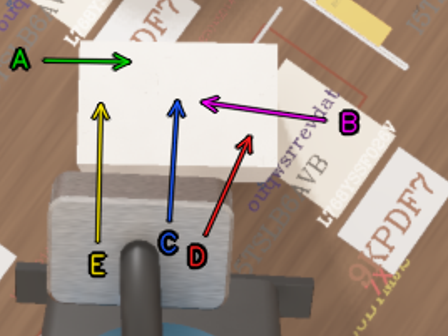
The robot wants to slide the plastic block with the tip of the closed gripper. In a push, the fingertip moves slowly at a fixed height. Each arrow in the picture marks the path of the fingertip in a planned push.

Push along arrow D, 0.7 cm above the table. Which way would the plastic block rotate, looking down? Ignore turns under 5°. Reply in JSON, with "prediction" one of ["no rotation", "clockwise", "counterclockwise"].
{"prediction": "counterclockwise"}
